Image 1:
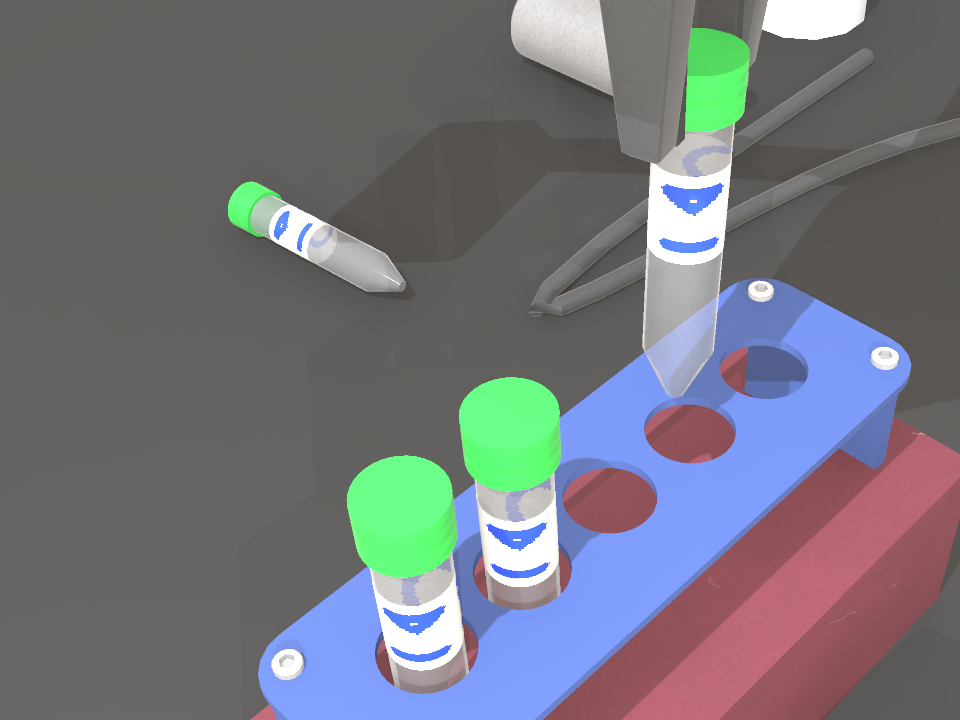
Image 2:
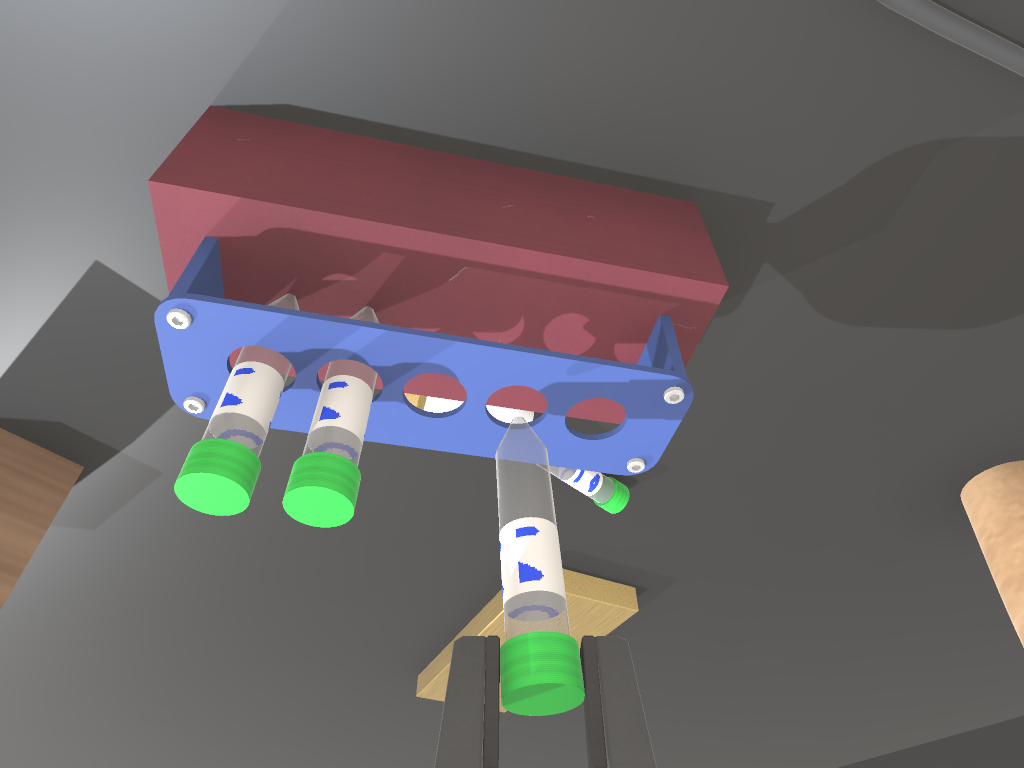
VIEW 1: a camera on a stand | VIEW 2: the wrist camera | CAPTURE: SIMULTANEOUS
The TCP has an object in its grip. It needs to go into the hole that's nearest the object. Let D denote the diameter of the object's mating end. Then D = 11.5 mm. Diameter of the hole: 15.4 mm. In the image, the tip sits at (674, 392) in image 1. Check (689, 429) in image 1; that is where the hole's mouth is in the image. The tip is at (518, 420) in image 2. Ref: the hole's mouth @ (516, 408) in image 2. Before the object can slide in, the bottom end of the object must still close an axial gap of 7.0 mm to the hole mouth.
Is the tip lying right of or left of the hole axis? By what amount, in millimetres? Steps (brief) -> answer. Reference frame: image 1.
Tip at (674, 392), hole at (689, 429)
Gap along the axis ≈ 7.0 mm
Pushed straight in, it lands at (673, 421)
Its miss has a component of 16.4 px left
Scale that way ≈ 5.98 px/mm
Offset = 16.4 / 5.98 = 2.7 mm
=> left, 2.7 mm
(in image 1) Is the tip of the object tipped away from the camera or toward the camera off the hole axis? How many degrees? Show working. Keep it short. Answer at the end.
If it were straight, the object would be seen about 45° from end-on
It's seen about 48° from end-on
Its tail end leans 48 - 45 = 3° away from the camera, so its tip points toward the camera
=> toward, 3 degrees
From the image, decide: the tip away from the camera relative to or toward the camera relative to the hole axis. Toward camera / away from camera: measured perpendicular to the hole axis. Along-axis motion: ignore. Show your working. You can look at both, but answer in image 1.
Image 1: tip at (674, 392), hole at (689, 429)
Image 2: tip at (518, 420), hole at (516, 408)
Let g be the gap along the axis, d the offset away from image 1's camera, and s the offset to the right in image 1
s ≈ -2.7 mm
In image 1 it looks 6.0 mm out along the axis: 0.68 g + 0.73 d + 0.01 s = 6.0
In image 2 it looks 2.9 mm out along the axis: 0.72 g - 0.3 d + 0.62 s = 2.9
Solving: g = 7.1 mm, d = 1.7 mm
=> away
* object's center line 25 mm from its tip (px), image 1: (683, 271)
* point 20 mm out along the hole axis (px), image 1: (694, 342)
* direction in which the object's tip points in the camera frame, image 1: [0.04, 0.76, 0.65]
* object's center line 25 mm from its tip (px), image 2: (526, 510)
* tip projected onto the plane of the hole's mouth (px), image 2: (518, 398)
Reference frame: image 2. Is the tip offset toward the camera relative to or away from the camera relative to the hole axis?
toward
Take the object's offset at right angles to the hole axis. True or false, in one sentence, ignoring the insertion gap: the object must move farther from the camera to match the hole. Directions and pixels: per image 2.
True, it must move farther from the camera.
